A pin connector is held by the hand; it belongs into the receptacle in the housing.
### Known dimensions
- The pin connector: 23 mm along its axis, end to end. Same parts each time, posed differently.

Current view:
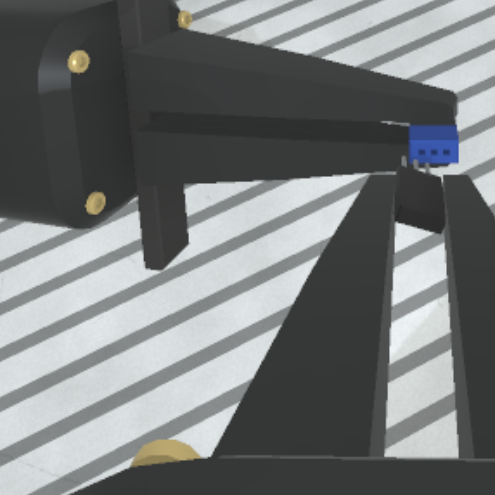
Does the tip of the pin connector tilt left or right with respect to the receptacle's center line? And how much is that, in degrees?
3° left
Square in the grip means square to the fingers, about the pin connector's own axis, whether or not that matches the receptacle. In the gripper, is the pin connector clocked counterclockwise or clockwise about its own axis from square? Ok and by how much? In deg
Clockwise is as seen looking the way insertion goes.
19° clockwise
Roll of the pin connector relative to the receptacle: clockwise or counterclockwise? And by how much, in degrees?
19° clockwise
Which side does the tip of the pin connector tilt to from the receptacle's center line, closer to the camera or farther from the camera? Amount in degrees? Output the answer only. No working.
1° closer
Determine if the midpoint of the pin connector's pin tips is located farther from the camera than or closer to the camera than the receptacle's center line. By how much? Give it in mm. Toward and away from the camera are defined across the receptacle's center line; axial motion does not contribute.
1.6 mm farther
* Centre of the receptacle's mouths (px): (434, 152)
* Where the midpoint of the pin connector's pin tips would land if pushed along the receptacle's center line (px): (415, 160)

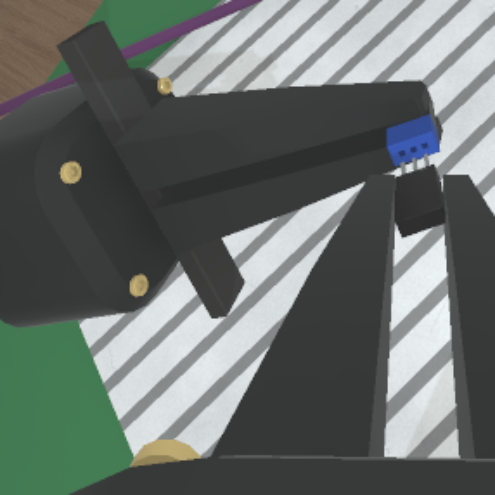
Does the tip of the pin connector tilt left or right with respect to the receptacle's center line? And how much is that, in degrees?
1° left
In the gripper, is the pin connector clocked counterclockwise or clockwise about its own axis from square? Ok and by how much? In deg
19° counterclockwise
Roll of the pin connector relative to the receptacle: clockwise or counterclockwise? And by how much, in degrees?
0°
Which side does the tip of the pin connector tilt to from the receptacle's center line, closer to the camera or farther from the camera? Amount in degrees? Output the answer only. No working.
3° farther
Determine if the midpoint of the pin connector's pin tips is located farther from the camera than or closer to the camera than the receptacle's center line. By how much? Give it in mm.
0.1 mm closer
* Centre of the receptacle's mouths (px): (413, 150)
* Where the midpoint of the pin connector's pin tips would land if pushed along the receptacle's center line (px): (413, 149)

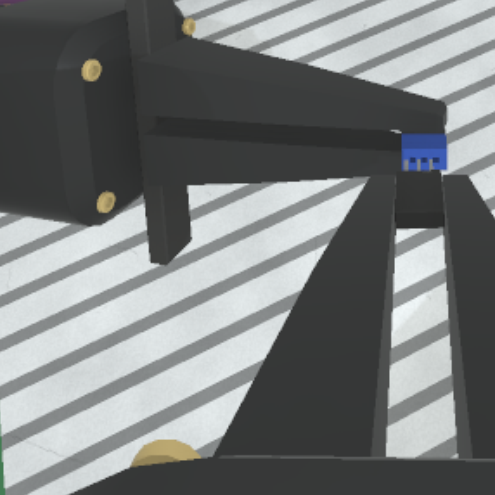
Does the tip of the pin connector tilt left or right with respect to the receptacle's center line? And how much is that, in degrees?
0°
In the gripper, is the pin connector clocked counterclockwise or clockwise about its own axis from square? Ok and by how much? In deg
2° counterclockwise
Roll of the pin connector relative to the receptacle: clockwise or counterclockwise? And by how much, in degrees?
3° counterclockwise
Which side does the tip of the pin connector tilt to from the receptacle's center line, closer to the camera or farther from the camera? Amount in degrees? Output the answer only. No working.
0°
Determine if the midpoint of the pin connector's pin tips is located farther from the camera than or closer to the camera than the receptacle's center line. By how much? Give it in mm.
4.3 mm closer
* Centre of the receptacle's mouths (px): (424, 160)
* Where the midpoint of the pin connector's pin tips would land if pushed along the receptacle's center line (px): (418, 142)

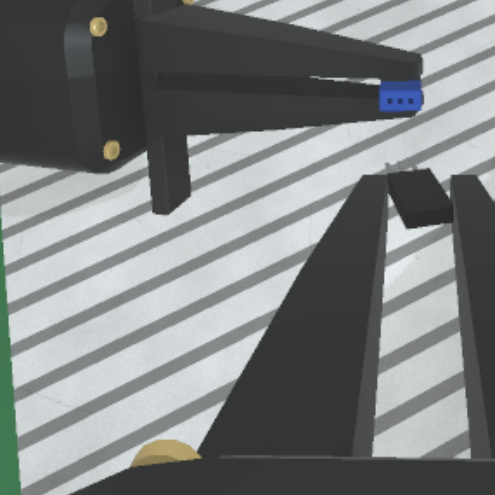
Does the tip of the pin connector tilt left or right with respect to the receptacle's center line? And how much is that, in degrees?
16° left
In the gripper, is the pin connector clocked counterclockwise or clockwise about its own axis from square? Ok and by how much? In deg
0°
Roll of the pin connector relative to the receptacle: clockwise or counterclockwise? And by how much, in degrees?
0°
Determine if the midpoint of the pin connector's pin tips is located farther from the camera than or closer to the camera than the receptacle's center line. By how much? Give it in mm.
4.1 mm farther
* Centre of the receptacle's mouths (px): (400, 101)
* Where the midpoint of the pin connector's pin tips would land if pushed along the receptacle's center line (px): (401, 117)

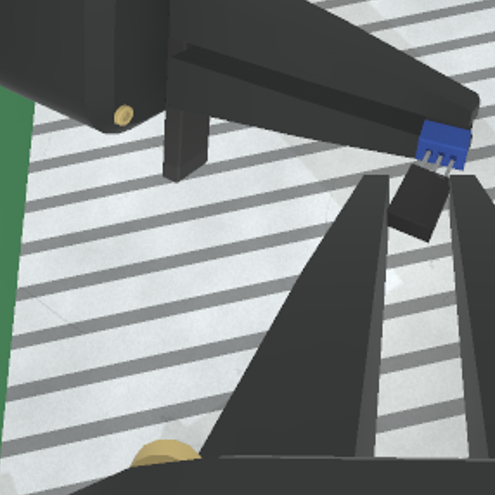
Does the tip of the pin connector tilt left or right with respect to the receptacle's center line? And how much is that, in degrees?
7° right
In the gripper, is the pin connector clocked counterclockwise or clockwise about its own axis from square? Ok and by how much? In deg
14° clockwise
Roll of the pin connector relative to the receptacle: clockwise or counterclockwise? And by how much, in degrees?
4° clockwise
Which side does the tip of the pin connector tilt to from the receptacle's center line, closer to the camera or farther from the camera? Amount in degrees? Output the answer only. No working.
4° closer
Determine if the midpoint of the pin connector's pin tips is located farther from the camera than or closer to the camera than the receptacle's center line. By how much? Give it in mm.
0.1 mm farther
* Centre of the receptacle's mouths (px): (441, 155)
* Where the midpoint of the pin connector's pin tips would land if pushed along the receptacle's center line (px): (440, 156)

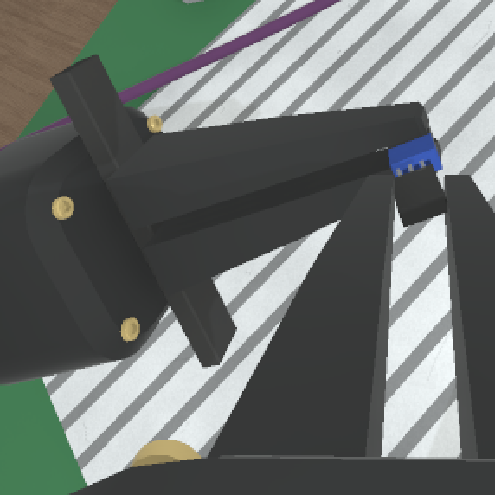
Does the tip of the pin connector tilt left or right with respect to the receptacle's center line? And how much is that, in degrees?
2° left
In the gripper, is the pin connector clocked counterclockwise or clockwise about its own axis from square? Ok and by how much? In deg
18° counterclockwise
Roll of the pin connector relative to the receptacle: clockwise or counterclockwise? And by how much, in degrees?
3° clockwise
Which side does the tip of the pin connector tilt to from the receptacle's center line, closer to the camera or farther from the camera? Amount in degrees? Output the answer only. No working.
6° farther
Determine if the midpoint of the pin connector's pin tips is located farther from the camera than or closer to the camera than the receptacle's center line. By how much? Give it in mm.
2.5 mm closer
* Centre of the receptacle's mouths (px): (416, 167)
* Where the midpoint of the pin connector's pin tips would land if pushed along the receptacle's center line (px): (408, 158)

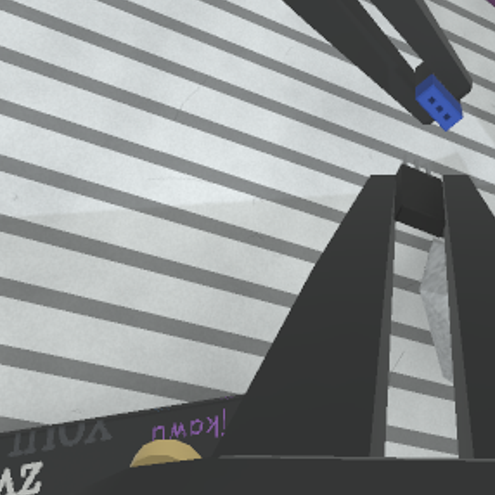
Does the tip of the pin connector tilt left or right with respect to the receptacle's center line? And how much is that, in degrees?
2° left
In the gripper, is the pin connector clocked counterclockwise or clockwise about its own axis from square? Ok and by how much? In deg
25° clockwise
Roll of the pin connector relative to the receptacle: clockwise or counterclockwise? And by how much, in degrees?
24° counterclockwise
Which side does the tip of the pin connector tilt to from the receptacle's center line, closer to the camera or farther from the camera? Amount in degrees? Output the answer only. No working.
3° closer
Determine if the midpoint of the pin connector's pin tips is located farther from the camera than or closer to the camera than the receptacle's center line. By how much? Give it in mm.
7.0 mm farther
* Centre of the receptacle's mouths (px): (439, 108)
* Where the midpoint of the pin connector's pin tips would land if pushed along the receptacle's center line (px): (416, 139)

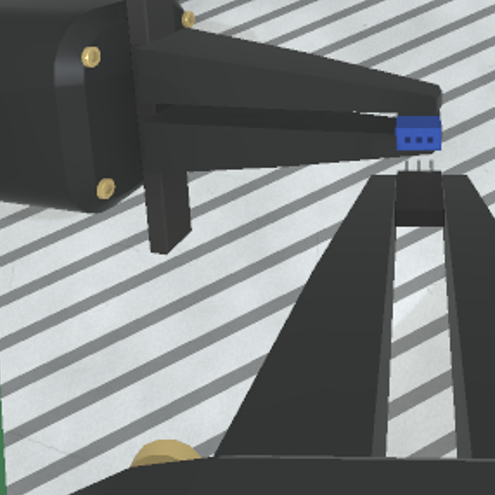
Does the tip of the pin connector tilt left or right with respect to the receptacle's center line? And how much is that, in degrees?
0°
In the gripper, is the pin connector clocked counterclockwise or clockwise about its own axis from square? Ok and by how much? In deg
0°
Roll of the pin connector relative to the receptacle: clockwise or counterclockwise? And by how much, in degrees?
0°
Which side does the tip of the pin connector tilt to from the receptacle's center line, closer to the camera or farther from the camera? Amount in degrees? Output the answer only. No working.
0°
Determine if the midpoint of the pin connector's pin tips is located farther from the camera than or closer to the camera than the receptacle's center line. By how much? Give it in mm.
0.0 mm
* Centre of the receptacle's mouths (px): (418, 140)
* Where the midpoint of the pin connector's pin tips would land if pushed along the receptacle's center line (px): (418, 140)
